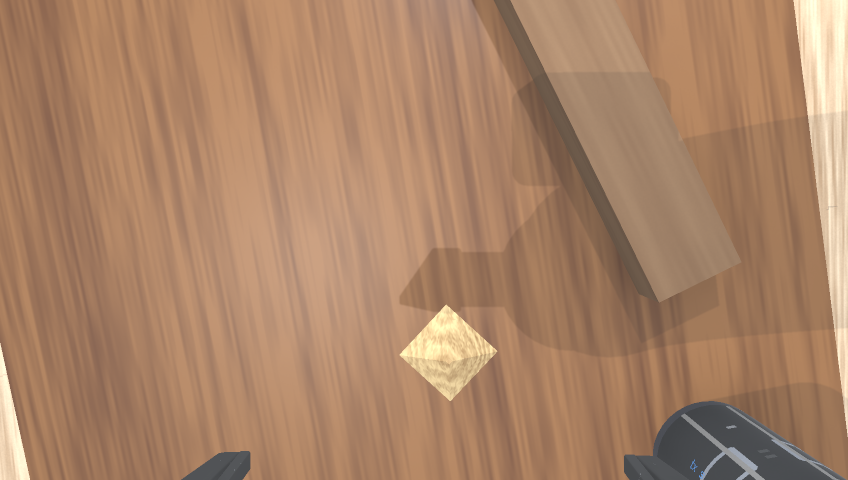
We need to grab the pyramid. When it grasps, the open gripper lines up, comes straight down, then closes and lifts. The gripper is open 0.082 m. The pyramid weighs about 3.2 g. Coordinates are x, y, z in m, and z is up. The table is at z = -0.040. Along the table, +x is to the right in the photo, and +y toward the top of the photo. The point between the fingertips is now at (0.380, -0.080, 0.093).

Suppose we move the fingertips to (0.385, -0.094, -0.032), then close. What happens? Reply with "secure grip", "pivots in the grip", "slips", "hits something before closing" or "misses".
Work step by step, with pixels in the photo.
Open fingertips: (357, 358) and (534, 359)
Their height above the table: 0.008 m
Way in: clear.
The fingers overlap it by 0.006 m from their tips.
They meet a corner or a slope.
That's too steep for friction to hold.
Answer: slips
